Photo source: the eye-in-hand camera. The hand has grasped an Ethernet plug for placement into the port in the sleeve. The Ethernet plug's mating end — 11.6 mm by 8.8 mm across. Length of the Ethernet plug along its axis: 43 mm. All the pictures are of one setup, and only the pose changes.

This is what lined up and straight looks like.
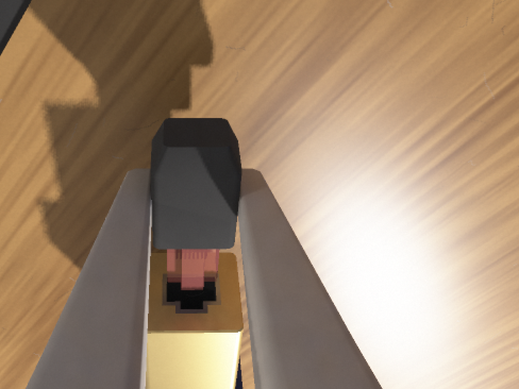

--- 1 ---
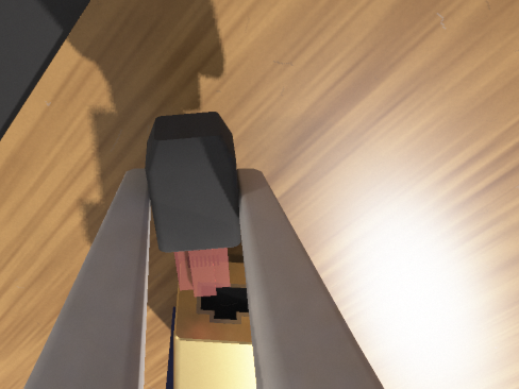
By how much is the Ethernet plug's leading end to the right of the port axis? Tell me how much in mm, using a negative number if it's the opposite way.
-5
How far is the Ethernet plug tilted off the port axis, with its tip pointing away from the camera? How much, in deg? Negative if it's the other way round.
-5
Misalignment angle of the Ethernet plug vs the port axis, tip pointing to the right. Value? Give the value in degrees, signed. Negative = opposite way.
+7
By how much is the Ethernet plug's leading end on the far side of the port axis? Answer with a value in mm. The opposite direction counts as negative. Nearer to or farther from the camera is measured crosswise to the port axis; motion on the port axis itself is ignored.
-2
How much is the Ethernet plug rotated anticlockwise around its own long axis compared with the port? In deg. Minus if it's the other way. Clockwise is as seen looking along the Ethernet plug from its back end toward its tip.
+4
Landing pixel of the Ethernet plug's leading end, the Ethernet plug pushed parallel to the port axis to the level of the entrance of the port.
(203, 303)
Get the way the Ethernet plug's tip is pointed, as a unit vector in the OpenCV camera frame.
[0.09, 0.83, 0.55]

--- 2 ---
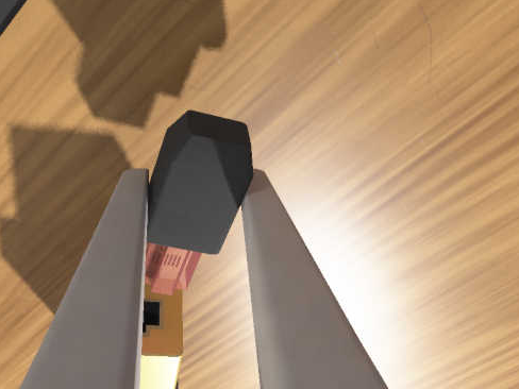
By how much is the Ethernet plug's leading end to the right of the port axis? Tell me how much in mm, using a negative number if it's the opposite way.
+5
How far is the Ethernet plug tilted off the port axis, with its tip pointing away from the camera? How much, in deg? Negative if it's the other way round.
-4
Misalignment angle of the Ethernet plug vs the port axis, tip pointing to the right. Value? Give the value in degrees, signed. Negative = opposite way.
-9
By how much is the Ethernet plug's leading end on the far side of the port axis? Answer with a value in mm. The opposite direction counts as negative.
-3
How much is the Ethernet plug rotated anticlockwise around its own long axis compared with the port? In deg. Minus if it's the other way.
0
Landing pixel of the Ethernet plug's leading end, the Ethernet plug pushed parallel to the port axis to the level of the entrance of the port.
(154, 324)
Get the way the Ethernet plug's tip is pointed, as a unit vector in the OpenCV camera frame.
[-0.29, 0.80, 0.52]

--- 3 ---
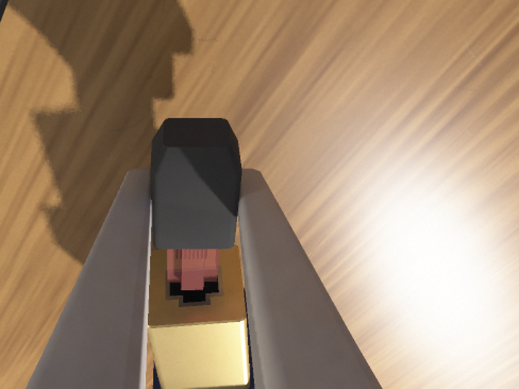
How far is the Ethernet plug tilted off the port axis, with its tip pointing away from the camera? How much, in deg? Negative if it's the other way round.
+1
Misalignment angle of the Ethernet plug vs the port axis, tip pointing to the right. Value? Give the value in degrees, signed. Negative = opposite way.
-6
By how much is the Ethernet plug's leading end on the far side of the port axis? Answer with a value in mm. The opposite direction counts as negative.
-2
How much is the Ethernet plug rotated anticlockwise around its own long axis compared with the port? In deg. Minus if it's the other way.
0
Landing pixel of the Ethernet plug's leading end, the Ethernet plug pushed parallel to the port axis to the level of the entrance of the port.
(194, 288)
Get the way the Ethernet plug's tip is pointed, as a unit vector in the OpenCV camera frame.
[-0.02, 0.78, 0.63]

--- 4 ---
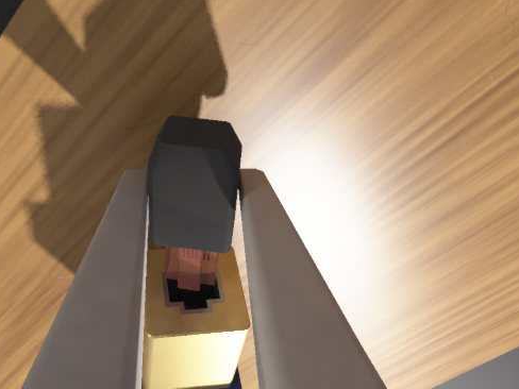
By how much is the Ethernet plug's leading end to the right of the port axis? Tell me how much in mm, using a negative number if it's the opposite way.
-1
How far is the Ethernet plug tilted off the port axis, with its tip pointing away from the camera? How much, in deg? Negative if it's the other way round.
-4
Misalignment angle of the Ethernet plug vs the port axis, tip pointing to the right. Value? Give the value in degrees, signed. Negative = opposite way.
+4
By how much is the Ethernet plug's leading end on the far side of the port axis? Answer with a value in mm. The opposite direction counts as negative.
+2
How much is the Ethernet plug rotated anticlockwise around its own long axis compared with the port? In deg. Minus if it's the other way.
-17
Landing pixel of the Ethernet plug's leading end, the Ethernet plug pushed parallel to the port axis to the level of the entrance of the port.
(190, 278)
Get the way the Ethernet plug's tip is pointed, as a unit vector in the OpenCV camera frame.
[-0.02, 0.78, 0.63]

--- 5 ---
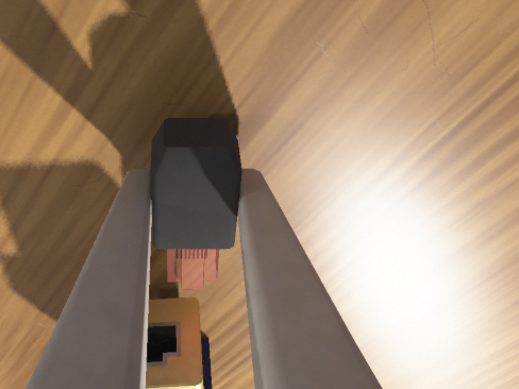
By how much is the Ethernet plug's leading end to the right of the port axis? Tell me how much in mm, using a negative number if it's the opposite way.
+11
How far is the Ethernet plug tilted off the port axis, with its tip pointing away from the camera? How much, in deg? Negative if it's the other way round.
0
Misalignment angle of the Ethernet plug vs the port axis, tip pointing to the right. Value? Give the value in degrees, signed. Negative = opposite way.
-3
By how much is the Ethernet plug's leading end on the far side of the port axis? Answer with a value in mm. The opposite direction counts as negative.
+8
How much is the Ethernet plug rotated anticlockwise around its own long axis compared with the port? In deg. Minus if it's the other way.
-1
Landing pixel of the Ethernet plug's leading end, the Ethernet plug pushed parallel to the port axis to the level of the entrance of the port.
(193, 306)
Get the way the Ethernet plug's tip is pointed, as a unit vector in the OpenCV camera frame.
[-0.02, 0.78, 0.63]

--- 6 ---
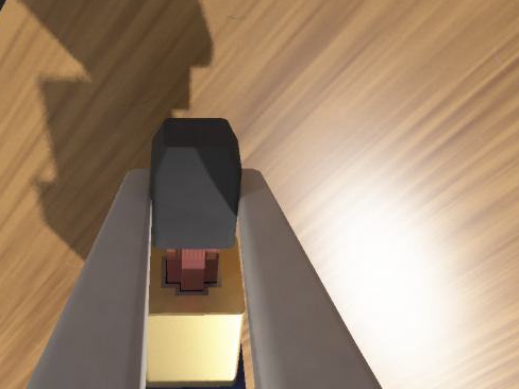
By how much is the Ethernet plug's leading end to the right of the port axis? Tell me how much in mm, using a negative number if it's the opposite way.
0
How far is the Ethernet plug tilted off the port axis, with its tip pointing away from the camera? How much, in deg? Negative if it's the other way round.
0
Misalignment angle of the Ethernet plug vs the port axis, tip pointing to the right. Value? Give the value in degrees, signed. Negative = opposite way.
0
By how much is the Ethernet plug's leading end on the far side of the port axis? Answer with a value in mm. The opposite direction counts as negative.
0
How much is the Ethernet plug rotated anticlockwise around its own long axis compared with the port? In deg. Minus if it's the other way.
0
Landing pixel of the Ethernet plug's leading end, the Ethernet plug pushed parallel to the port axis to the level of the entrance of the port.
(191, 271)
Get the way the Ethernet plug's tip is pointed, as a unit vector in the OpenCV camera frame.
[-0.02, 0.78, 0.63]

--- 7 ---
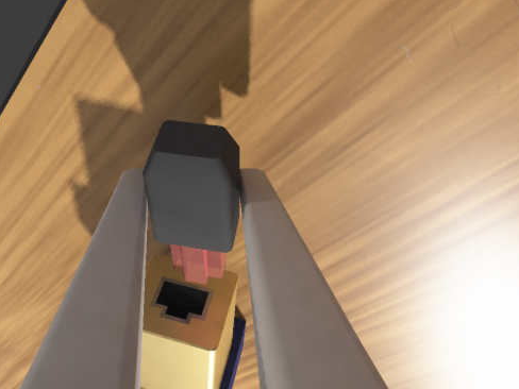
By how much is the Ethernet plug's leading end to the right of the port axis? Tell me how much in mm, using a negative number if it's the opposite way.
+4
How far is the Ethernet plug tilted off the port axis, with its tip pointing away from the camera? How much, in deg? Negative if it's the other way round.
+4
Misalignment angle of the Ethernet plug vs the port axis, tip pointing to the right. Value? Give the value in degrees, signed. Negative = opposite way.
+4
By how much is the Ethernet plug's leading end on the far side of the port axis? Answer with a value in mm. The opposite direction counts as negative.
+1
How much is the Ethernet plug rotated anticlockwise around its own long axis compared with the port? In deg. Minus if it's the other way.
+4
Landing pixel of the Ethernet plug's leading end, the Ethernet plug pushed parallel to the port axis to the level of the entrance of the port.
(200, 292)
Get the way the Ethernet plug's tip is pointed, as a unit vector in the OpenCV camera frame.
[0.06, 0.71, 0.70]
